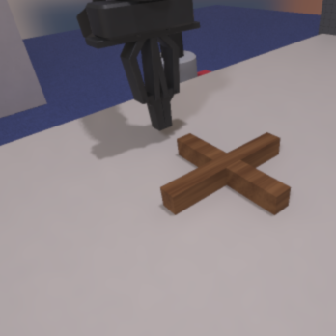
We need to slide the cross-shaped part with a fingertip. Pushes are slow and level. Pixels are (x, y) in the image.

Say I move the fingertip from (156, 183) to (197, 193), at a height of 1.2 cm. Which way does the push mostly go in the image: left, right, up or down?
right

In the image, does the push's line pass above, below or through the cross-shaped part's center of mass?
Below it

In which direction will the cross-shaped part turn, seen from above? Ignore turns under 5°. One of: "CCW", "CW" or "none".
CCW
